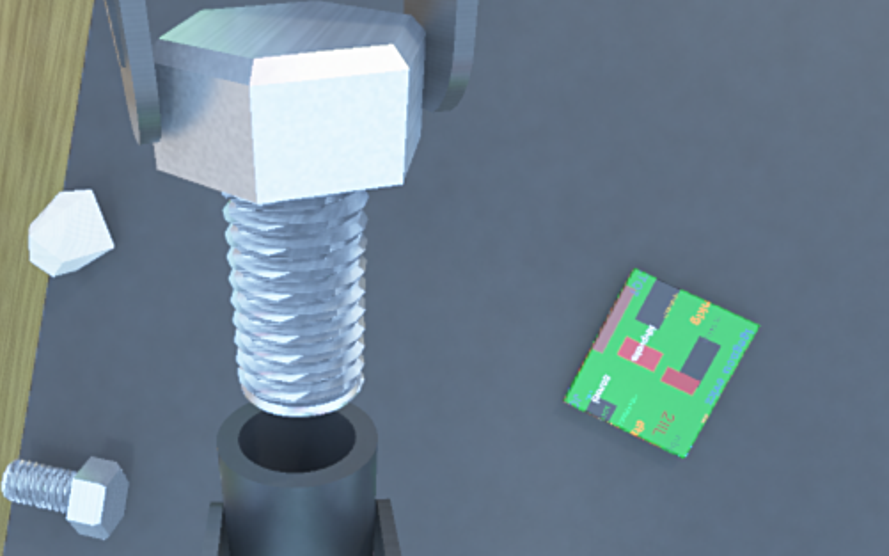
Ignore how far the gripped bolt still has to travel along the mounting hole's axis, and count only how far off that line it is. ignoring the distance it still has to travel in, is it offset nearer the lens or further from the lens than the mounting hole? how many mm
nearer the lens, 6.4 mm

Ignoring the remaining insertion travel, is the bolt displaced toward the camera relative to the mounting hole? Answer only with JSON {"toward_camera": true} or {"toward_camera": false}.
{"toward_camera": true}

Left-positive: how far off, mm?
-1.1 mm
